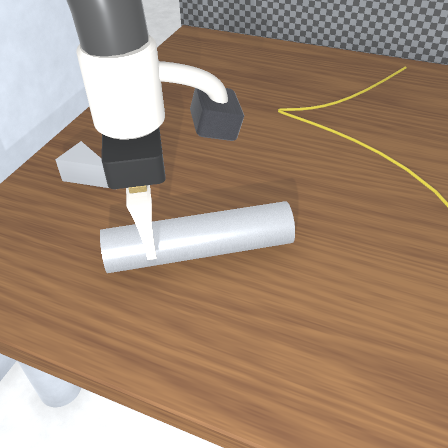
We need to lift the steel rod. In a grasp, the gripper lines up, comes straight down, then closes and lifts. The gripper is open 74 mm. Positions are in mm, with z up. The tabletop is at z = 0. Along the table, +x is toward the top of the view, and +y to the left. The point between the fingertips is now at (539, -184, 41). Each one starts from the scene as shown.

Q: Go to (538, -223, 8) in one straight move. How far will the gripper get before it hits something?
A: All the way

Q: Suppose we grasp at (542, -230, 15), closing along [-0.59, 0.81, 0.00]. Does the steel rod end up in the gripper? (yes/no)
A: no

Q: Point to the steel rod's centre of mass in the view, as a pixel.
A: (198, 236)

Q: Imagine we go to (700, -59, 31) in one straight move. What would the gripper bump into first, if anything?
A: The steel rod

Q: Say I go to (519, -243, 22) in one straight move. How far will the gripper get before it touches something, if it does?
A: About 41 mm
